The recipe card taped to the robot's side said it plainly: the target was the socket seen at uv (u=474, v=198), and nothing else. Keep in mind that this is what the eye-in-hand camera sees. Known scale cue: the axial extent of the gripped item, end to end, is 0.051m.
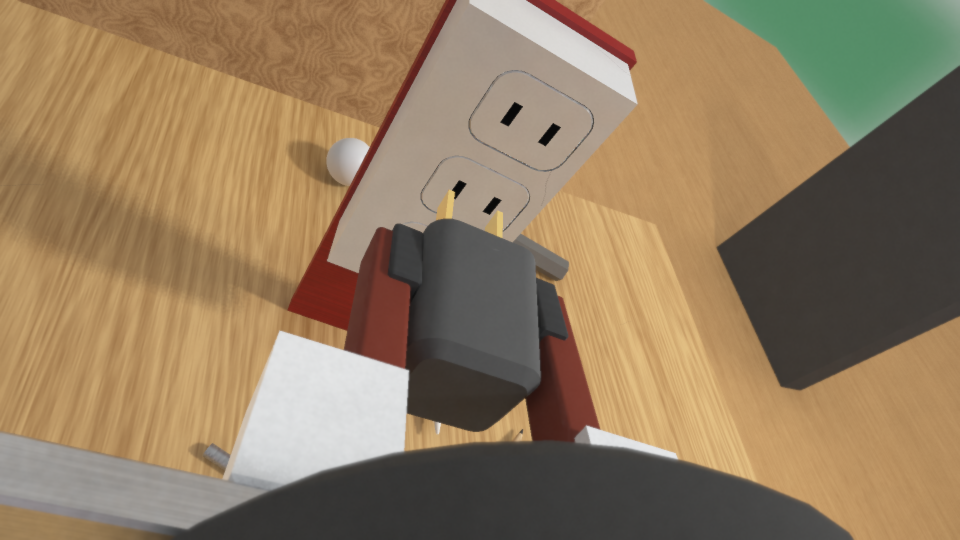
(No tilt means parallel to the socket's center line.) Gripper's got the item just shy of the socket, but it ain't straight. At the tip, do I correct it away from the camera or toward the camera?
Toward

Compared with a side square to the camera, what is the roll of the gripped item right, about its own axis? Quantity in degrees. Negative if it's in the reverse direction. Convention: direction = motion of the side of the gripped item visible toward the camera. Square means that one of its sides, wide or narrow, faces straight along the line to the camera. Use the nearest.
+24

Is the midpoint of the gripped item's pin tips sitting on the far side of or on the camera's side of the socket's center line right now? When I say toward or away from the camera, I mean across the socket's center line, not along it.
camera's side

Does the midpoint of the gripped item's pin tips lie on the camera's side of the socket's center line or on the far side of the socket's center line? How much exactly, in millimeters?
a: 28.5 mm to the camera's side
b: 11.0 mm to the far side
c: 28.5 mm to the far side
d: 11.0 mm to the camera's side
a

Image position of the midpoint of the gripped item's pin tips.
x=470, y=209

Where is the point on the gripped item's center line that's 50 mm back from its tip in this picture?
x=456, y=393

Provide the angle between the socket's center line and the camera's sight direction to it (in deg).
41°

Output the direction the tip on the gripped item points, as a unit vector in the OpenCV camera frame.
[0.04, -0.73, 0.69]

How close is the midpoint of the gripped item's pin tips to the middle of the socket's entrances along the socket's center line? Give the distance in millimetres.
36.5 mm

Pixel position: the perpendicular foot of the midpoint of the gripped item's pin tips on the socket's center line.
x=467, y=285

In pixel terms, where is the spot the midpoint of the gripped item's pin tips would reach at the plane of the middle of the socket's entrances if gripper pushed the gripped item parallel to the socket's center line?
x=478, y=121

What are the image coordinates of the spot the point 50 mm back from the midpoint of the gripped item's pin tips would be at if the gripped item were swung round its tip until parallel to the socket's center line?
x=453, y=398
